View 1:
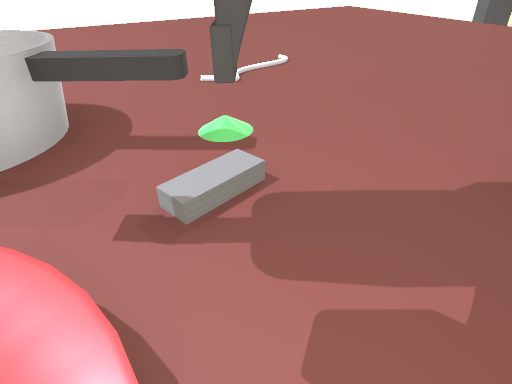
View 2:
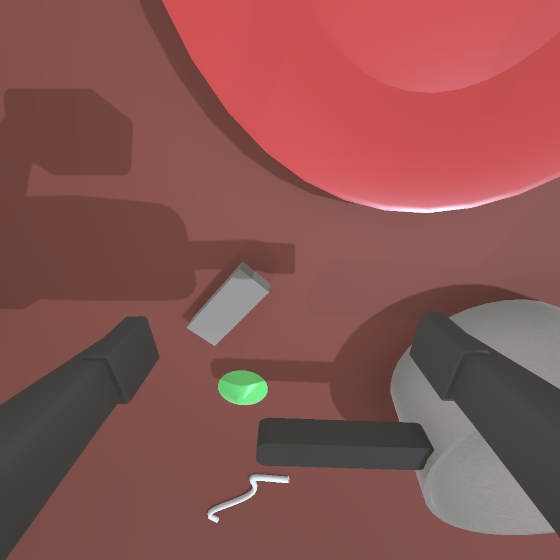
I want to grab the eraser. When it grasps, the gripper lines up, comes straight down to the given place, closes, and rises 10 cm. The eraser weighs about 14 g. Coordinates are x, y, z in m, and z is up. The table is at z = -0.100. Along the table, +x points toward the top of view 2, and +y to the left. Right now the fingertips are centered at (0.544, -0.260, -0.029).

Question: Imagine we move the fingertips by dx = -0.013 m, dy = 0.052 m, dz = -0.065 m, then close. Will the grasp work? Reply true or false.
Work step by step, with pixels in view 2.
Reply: Open fingertips: (131, 287) and (274, 284)
Their height above the table: 0.005 m
Way in: clear.
The fingers overlap it by 0.008 m from their tips.
Width at the pads: 0.030 m
Once gripped, the pads press on it head-on.
Weight: about 14 g
Center of mass: (228, 305), 0.018 m horizontally from the middle of where it's gripped
The pads can hold that.
Answer: true

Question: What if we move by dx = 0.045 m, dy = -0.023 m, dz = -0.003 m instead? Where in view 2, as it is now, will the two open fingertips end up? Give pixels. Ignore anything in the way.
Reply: (203, 204) and (531, 198)

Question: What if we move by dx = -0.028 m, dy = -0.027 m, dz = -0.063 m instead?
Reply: (252, 309) and (392, 307)
